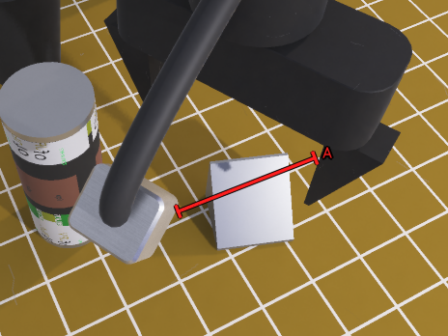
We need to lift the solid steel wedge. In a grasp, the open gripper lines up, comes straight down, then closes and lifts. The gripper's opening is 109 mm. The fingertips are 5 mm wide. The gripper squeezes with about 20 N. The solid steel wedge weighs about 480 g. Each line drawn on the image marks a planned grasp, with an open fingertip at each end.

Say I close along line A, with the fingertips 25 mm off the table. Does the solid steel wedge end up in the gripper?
Yes
